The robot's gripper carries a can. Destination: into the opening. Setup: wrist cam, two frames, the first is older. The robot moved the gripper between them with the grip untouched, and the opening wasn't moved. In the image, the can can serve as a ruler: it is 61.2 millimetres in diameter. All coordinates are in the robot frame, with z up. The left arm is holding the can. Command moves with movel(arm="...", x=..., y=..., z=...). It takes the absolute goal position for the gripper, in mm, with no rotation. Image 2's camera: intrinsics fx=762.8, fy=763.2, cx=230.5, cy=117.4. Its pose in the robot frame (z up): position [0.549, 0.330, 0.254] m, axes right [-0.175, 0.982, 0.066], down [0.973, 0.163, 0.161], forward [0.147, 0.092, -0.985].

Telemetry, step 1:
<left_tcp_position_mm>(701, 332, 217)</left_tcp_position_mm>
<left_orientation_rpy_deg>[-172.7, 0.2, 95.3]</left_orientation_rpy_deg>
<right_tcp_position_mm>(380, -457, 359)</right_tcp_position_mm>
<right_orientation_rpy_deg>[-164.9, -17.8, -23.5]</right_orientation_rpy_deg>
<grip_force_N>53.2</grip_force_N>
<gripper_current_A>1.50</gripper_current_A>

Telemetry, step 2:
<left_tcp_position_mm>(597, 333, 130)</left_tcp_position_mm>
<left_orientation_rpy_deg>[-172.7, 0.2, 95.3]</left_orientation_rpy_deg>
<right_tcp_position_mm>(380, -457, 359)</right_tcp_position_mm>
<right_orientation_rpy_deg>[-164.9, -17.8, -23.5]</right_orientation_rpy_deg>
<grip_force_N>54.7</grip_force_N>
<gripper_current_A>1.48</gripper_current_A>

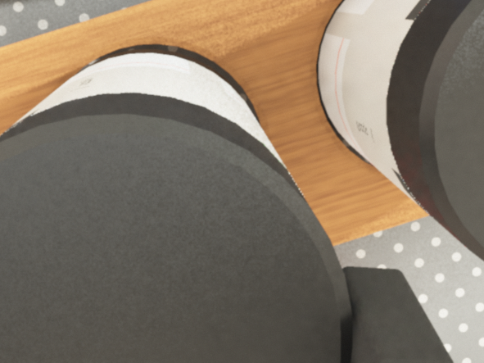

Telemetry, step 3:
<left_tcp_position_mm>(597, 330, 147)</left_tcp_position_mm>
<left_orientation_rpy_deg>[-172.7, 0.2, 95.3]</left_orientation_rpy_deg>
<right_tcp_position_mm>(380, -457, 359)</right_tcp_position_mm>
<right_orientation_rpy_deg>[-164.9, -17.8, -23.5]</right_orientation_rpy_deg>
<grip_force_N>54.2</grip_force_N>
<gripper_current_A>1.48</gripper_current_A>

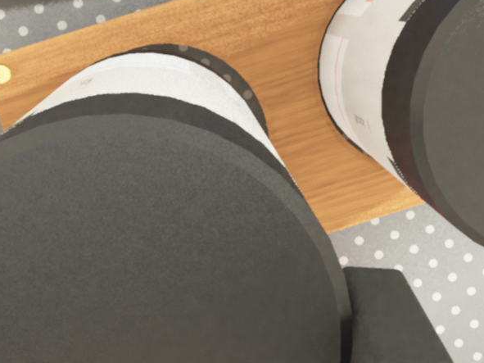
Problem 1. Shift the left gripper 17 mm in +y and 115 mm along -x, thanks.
movel(arm="left", x=482, y=347, z=147)
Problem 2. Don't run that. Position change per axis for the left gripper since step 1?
(-104, -2, -70)
